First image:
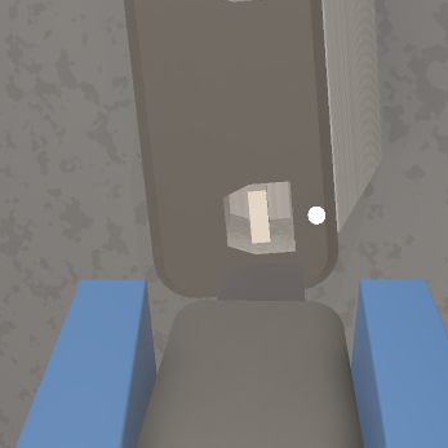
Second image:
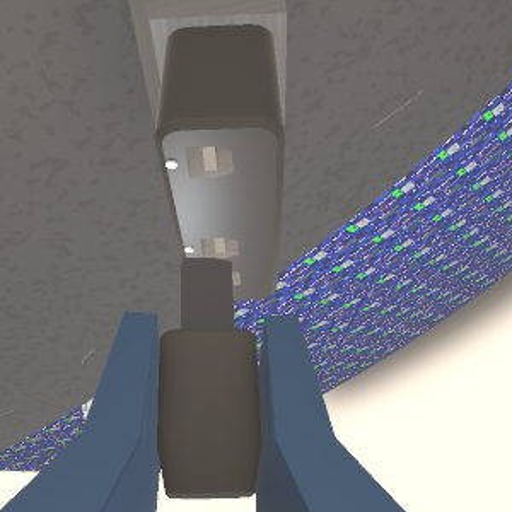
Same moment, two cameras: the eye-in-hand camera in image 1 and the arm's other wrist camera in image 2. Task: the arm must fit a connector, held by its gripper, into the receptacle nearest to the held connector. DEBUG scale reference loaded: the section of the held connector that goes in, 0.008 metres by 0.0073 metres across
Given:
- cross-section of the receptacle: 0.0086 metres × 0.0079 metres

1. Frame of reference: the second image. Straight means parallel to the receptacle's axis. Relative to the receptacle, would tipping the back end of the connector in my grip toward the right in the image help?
No
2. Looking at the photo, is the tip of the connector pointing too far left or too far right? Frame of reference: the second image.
It's pointing too far left.
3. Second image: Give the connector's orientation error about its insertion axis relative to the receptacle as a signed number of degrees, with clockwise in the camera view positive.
5°
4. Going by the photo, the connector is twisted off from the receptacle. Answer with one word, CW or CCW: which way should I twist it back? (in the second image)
CCW
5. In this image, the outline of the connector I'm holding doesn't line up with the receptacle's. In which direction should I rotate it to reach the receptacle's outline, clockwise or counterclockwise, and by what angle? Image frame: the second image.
Counterclockwise, 5°.
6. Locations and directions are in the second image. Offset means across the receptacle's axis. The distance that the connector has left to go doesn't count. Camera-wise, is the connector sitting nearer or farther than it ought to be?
nearer
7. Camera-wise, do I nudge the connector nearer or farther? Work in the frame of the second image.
farther
